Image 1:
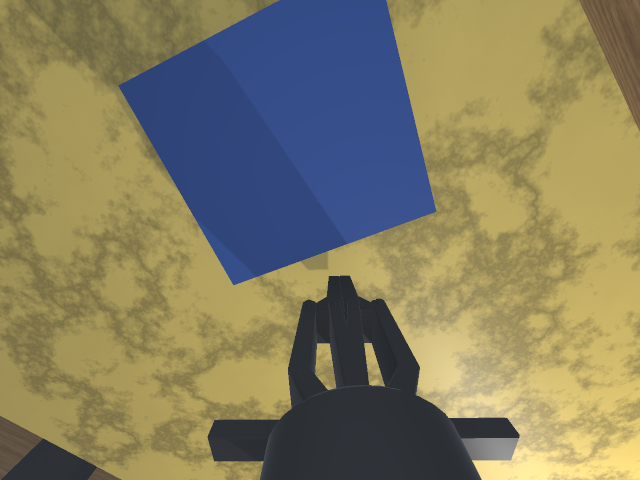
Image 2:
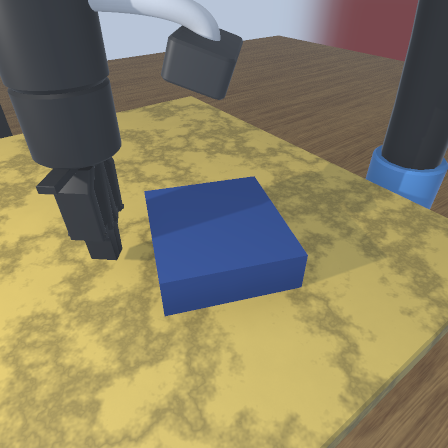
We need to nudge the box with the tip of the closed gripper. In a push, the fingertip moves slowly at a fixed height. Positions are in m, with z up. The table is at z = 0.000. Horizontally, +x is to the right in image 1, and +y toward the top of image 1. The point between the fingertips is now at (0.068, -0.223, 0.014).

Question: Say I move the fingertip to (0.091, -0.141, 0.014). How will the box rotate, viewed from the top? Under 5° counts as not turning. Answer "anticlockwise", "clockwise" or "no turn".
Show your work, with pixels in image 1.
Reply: The push goes from (339, 289) to (378, 177).
In image 1, it goes mostly up.
The center of mass is at (293, 155).
The push's line passes right of the center of mass.
Pushing up, right of the center of mass, turns it counterclockwise.
Answer: anticlockwise
